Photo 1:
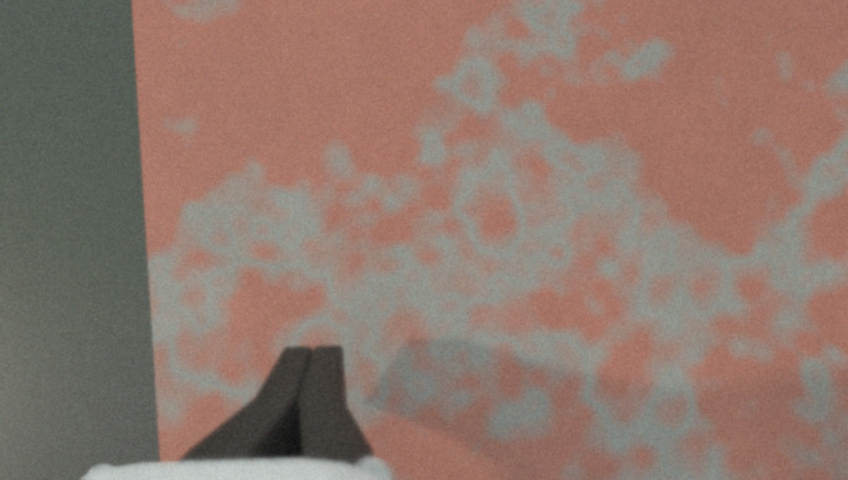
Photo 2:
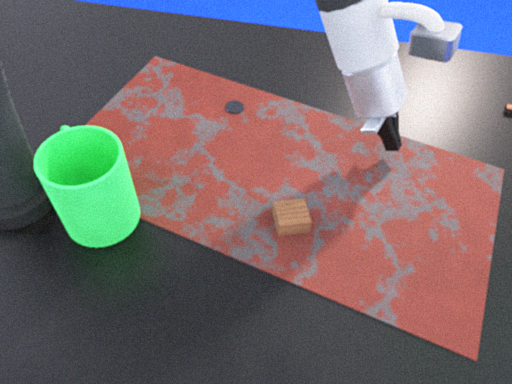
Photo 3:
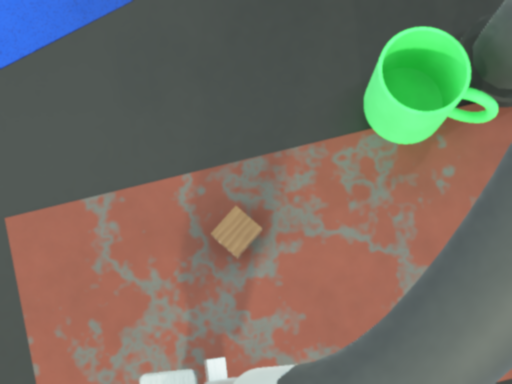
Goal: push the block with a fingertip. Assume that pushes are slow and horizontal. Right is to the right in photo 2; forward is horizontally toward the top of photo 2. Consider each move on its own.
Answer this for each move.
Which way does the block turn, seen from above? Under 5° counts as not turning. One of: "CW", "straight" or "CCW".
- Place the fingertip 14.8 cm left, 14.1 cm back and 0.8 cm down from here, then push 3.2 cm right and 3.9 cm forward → CCW
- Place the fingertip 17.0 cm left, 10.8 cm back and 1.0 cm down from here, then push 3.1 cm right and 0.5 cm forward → straight
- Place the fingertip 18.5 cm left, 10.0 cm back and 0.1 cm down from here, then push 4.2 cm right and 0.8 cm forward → CW
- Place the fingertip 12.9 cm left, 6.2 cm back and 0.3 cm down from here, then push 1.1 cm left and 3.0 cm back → CCW
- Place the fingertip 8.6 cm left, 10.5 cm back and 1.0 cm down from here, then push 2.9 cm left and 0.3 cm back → CW
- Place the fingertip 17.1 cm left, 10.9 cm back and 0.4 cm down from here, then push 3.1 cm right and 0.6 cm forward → straight
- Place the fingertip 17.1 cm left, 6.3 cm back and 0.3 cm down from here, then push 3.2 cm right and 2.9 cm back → CCW
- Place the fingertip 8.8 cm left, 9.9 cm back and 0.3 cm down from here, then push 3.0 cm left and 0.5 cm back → CW
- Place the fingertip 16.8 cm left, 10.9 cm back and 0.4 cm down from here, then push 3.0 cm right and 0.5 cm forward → straight
